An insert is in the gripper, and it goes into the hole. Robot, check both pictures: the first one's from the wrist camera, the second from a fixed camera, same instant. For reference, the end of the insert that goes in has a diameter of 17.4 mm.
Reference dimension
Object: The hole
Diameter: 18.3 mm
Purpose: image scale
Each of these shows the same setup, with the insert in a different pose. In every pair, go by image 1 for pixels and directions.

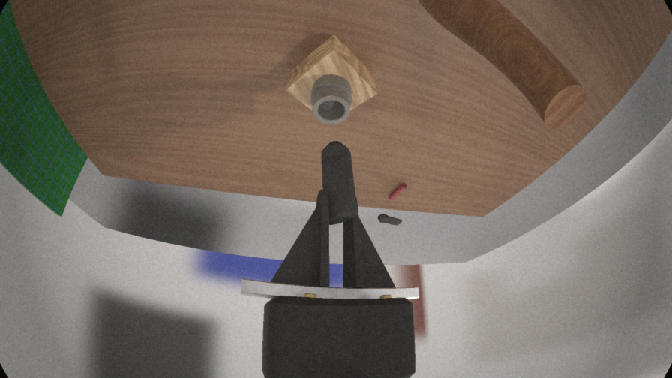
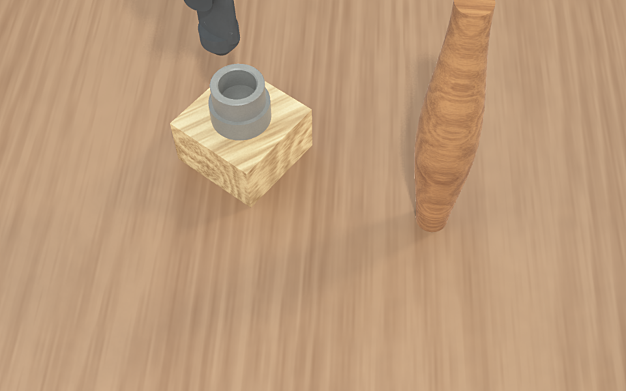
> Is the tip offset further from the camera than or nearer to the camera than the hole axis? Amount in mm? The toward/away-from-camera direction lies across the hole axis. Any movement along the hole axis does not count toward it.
Further, 5 mm
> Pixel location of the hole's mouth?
(331, 111)
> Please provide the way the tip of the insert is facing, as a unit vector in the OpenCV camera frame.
[-0.05, -0.86, 0.50]

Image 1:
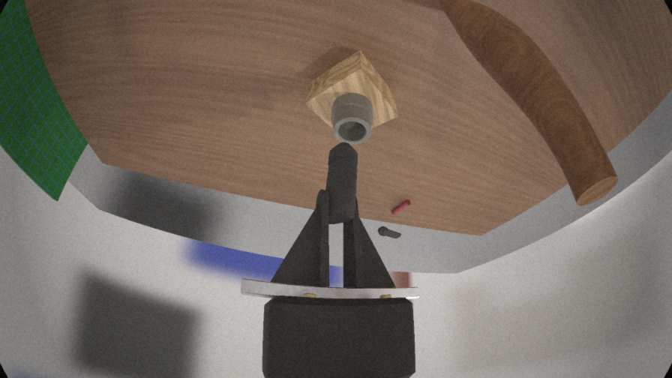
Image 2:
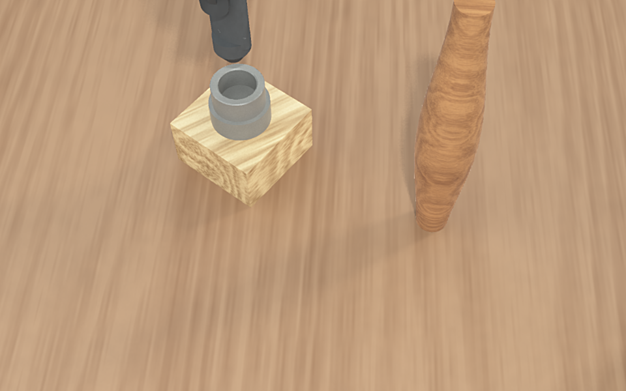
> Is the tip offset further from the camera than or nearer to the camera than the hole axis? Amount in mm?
0 mm
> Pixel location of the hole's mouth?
(352, 132)
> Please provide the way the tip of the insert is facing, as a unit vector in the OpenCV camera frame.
[0.09, -0.85, 0.52]

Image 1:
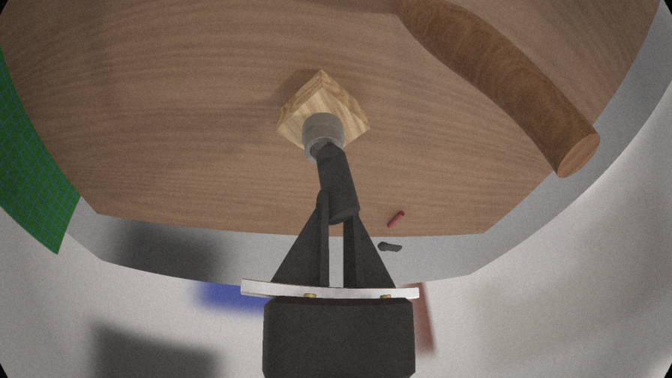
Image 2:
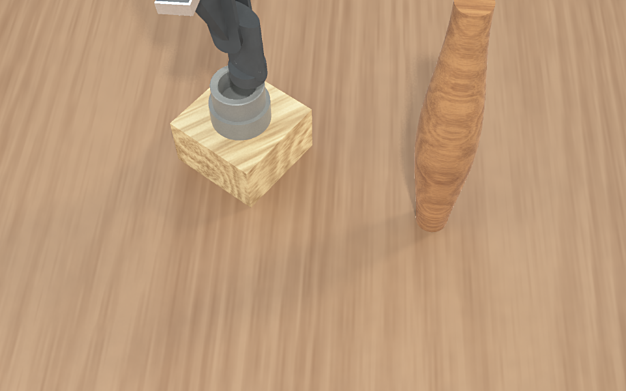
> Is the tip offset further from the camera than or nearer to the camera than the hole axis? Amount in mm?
Nearer, 6 mm
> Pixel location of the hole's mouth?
(324, 152)
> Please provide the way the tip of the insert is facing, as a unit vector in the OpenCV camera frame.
[-0.17, -0.81, 0.57]

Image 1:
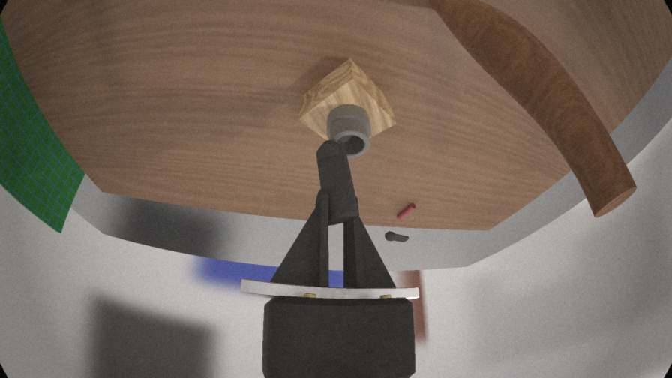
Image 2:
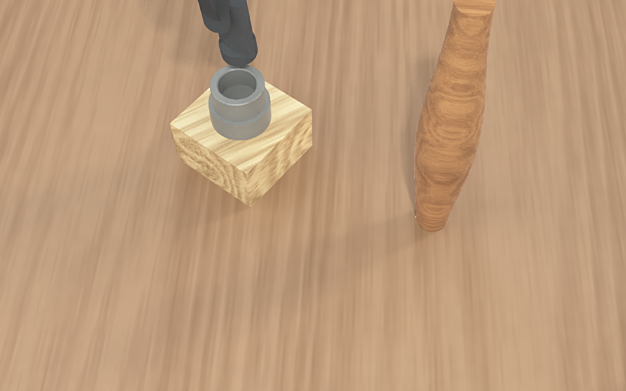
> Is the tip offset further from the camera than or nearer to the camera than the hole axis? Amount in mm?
Nearer, 4 mm
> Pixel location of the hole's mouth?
(349, 145)
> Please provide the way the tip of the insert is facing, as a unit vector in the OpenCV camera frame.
[-0.15, -0.87, 0.47]
